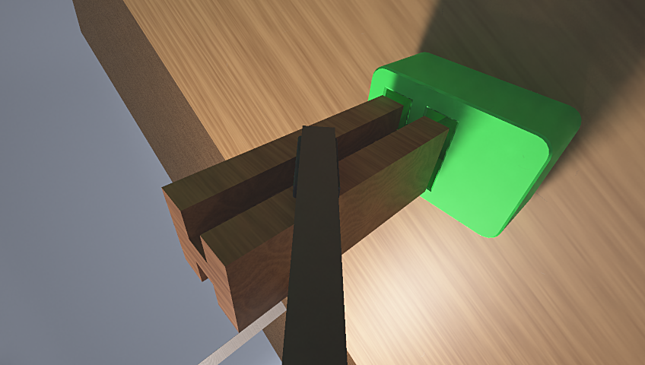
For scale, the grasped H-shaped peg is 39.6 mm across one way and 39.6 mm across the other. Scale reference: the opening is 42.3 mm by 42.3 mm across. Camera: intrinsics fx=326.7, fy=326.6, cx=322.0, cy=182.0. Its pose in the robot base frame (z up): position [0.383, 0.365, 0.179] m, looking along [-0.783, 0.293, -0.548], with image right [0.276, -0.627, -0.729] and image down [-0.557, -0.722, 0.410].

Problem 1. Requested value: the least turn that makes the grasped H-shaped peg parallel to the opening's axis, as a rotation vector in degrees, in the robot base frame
[0, 0, 0]

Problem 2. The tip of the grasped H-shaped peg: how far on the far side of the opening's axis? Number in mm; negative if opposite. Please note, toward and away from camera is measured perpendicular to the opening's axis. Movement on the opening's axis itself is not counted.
-0.9

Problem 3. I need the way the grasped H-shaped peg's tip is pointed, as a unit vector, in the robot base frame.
[0.00, 0.00, -1.00]

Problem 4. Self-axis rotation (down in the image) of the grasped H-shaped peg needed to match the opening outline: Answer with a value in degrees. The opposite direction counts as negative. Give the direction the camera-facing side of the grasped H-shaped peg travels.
0.0

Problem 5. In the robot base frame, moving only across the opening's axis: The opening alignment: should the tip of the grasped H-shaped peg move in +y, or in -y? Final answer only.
+y

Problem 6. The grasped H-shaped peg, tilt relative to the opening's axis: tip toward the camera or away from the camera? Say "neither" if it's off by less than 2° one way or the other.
neither

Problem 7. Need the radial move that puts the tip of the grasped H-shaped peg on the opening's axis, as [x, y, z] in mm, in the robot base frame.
[-0.7, 1.0, 0.0]

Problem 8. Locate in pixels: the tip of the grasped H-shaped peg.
(404, 144)

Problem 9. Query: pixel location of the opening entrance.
(408, 140)

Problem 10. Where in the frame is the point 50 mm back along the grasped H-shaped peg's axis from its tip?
(337, 182)

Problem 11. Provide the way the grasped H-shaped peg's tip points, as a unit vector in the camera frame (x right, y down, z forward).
[0.73, -0.41, 0.55]

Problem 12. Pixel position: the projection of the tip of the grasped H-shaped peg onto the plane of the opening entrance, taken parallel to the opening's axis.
(410, 140)

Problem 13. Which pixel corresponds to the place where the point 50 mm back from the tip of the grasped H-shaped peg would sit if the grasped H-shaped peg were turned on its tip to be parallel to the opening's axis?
(337, 182)
